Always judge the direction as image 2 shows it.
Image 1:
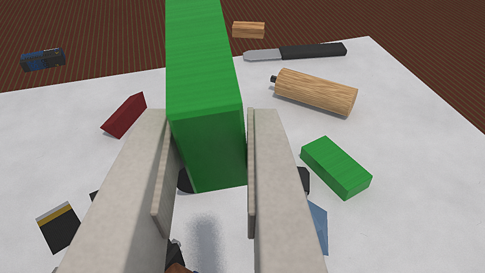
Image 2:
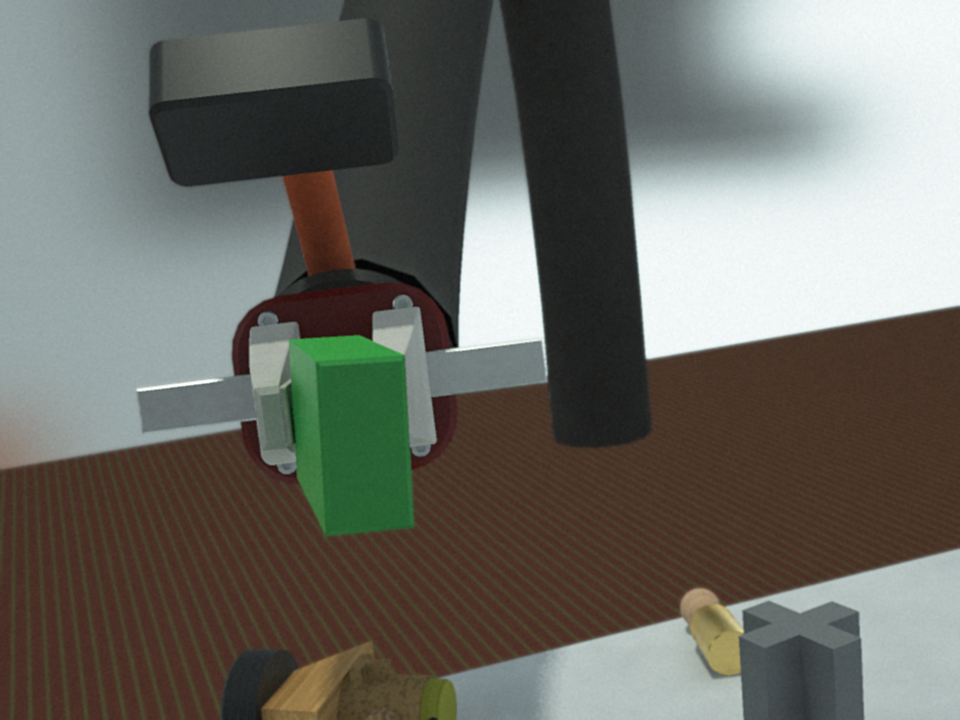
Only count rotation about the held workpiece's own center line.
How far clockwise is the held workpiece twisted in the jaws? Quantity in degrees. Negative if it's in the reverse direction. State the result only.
4
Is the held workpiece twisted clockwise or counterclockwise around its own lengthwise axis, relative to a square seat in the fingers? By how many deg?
clockwise, 4°
